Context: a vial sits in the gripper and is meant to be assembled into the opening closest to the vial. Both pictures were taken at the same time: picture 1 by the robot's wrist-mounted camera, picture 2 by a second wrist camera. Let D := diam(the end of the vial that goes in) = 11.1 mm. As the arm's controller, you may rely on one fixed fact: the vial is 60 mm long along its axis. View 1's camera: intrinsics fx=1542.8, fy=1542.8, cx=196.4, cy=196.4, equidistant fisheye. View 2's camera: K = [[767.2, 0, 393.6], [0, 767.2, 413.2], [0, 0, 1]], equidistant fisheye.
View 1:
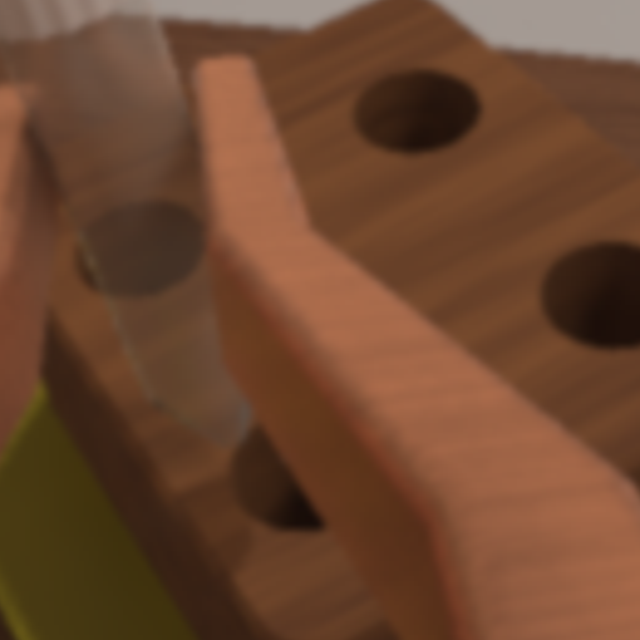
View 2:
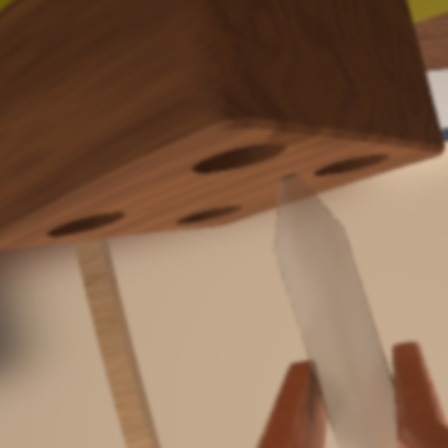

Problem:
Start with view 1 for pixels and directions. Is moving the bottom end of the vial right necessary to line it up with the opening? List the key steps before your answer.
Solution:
Tip at [229, 435], opening at [307, 466]
Gap along the axis ≈ 4.4 mm
Pushed straight in, it lands at [237, 464]
Its miss has a component of 67.8 px left
Scale that way ≈ 10.84 px/mm
Offset = 67.8 / 10.84 = 6.3 mm
So: yes

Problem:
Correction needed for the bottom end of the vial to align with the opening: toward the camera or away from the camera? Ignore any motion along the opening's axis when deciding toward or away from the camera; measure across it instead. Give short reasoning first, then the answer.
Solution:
View 1: tip at [229, 435], opening at [307, 466]
View 2: tip at [288, 176], opening at [239, 158]
Let g be the gap along the axis, d the offset away from view 1's camera, and s the offset to the right in view 1
s ≈ -6.3 mm
In view 1 it looks 4.1 mm out along the axis: 0.6 g + 0.8 d + 0.03 s = 4.1
In view 2 it looks 4.4 mm out along the axis: 0.98 g + 0.2 d + 0.05 s = 4.4
Solving: g = 4.4 mm, d = 2.1 mm
So: toward

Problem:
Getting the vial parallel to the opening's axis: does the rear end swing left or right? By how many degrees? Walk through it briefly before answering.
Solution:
Tip at [229, 435]
30 mm back along its center line: [141, 202]
If it were straight, that would be at [168, 196]
The difference has a component of 27.8 px left
At about 13.0 px/mm, that's 27.8 / 13.0 = 2.1 mm
Its rear end leans asin(2.1 / 30) = 4° that way, so its tip points right
So: right, 4°
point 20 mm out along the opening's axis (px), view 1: [278, 322]
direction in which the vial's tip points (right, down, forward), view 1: [0.24, 0.71, 0.67]
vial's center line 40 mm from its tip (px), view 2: [369, 428]
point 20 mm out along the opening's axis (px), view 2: [269, 287]
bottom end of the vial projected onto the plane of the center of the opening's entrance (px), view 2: [282, 148]
